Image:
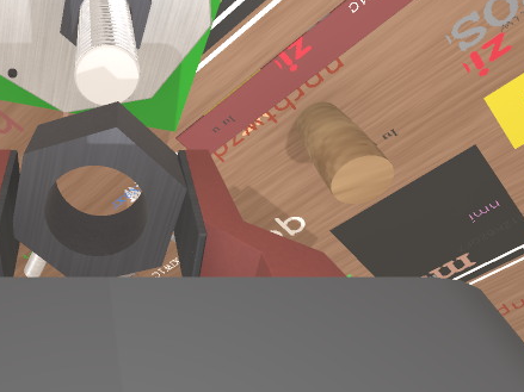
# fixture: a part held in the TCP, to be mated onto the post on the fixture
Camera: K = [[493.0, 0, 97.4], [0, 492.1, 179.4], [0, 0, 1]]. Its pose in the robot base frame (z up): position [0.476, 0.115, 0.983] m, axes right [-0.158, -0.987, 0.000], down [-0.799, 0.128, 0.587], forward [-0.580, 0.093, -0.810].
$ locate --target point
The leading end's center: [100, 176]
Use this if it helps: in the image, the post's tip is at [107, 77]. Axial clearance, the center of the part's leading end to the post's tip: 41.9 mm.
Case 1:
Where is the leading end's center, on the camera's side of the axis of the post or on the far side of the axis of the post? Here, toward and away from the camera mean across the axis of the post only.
far side
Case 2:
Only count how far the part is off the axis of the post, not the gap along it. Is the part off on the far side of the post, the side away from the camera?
Yes
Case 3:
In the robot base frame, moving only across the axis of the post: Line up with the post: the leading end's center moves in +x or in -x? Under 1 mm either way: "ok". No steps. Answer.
+x
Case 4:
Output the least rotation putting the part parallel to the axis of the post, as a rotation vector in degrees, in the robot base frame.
[1, -11, 0]
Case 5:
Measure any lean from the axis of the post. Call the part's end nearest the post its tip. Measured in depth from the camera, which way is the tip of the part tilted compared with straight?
Away from the camera
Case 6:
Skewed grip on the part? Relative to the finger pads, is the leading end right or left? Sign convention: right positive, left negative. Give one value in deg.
3.2
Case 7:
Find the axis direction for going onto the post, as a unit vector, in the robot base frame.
[0.00, 0.00, -1.00]
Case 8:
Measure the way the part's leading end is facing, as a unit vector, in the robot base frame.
[-0.19, -0.03, -0.98]
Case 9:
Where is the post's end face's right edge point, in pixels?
[138, 76]
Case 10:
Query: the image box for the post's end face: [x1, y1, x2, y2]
[76, 47, 137, 105]
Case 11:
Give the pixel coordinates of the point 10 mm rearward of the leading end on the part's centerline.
[97, 196]
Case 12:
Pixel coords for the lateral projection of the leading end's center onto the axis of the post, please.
[110, 155]
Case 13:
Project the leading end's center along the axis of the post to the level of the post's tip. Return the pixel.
[99, 95]
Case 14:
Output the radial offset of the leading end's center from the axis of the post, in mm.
6.2
